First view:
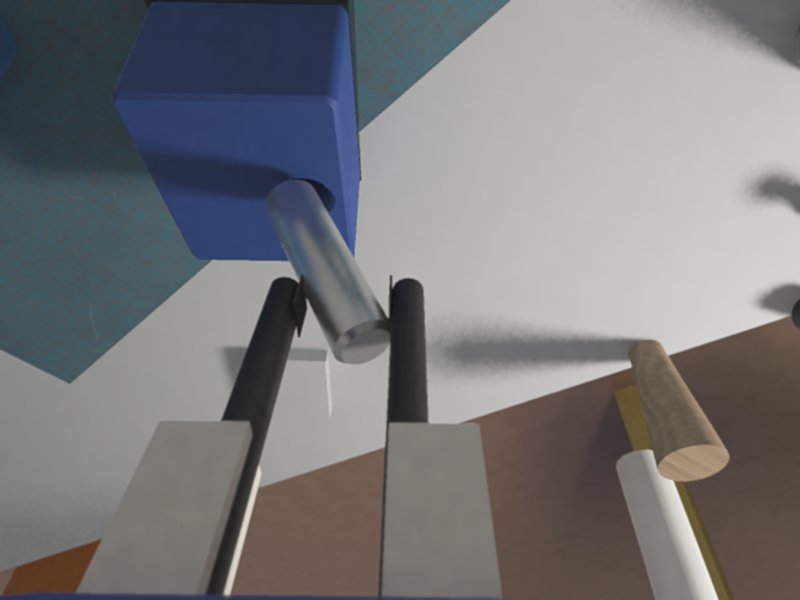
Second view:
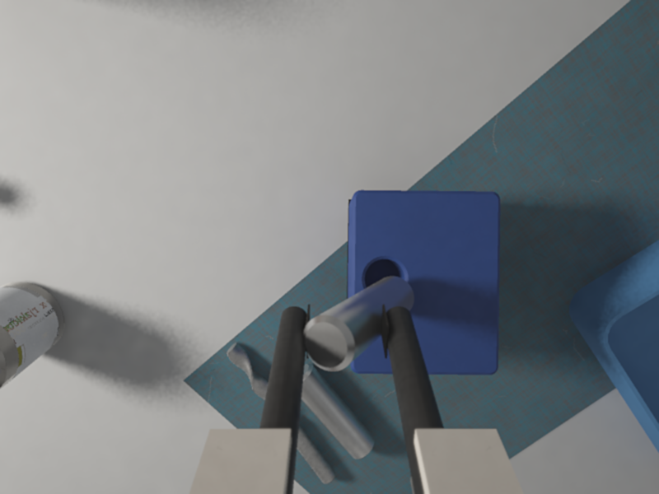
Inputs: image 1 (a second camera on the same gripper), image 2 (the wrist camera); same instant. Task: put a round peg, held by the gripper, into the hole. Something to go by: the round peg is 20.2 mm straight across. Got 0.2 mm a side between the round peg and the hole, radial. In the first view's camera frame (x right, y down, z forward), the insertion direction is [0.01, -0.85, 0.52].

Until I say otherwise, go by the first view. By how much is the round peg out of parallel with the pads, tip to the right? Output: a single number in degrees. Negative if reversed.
-26
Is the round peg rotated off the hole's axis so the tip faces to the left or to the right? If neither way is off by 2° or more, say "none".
left
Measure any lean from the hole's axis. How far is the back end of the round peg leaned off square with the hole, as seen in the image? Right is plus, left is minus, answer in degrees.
23°
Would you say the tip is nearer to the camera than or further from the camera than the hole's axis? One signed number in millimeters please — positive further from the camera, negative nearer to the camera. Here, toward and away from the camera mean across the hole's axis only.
-6.3
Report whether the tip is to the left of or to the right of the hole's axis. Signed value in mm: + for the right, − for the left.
-6.0
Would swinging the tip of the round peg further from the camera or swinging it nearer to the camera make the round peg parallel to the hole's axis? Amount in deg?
15° nearer
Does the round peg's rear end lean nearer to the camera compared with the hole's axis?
yes
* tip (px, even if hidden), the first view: (289, 199)
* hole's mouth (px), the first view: (305, 198)
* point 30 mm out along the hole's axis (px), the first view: (297, 260)
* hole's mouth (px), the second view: (385, 279)
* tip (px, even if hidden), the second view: (395, 295)
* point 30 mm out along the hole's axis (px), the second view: (392, 284)
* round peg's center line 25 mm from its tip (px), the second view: (377, 308)
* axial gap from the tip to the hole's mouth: 6.9 mm
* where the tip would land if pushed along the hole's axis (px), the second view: (393, 294)
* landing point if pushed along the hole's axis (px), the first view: (291, 185)
